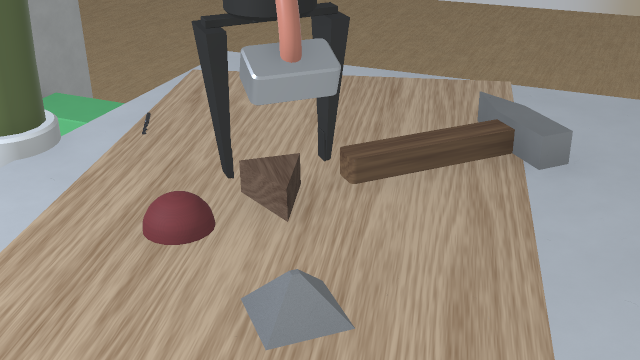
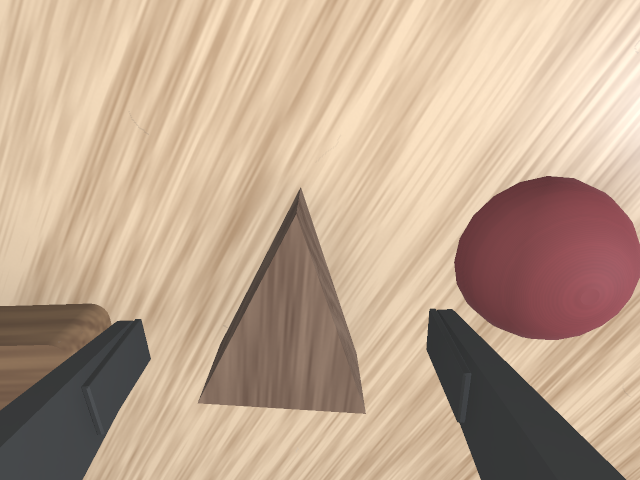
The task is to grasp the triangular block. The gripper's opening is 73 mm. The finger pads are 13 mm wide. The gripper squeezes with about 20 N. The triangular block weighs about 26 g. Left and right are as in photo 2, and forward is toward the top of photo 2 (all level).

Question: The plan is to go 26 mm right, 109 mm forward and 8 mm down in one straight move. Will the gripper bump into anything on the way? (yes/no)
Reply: no
